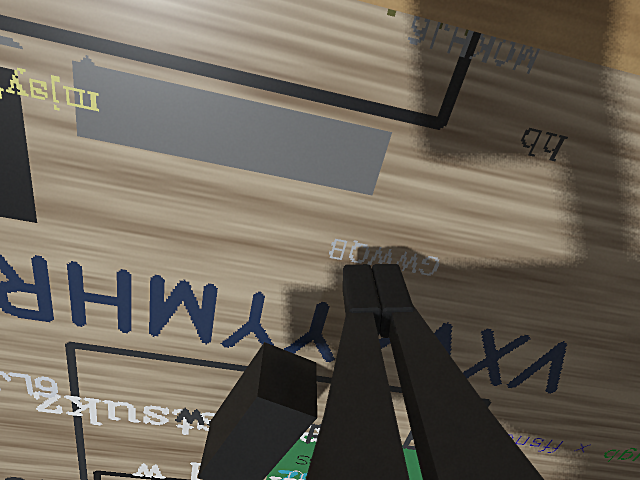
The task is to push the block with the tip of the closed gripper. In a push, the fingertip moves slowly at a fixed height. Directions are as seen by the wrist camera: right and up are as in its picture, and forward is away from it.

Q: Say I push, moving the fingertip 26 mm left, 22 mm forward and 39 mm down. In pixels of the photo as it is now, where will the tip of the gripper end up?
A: (284, 389)

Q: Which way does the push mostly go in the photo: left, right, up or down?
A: down

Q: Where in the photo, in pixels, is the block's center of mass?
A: (257, 419)

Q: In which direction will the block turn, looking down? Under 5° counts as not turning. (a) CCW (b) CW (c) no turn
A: c

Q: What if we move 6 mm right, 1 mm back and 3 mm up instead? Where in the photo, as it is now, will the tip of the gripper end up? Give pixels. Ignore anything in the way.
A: (392, 267)

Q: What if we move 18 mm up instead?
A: (370, 213)

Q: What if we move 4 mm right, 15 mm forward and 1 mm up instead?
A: (378, 271)
